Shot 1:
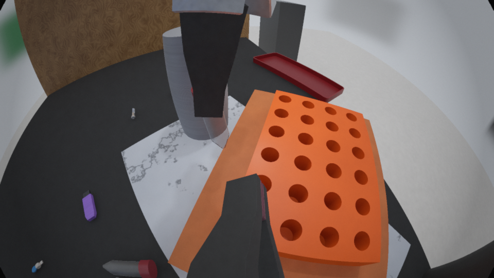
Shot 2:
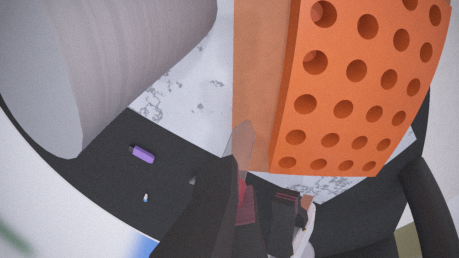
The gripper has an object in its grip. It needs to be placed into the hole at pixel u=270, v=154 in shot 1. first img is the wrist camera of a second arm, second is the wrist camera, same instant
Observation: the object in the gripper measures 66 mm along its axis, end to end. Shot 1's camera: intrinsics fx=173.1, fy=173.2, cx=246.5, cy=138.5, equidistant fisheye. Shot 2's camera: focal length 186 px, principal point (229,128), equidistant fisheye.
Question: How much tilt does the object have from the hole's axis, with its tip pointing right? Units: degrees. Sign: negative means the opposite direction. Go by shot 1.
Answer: 8

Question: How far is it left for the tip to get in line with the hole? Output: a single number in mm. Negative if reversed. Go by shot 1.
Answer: -46

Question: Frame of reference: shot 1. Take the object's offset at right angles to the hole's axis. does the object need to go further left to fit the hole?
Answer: no
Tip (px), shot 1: (223,147)
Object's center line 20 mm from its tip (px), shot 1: (218,132)
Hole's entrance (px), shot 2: (305,104)
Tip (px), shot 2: (247,121)
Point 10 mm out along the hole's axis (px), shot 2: (308,111)
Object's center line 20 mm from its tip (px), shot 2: (242,139)
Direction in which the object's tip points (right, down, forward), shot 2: [0.26, -0.64, 0.72]
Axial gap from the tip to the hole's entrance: 10 mm
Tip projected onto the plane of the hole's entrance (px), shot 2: (248,113)
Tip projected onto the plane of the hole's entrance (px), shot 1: (224,153)

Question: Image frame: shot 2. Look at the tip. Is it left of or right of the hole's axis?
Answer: Left

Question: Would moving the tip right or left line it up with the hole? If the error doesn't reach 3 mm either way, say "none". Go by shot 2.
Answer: Right
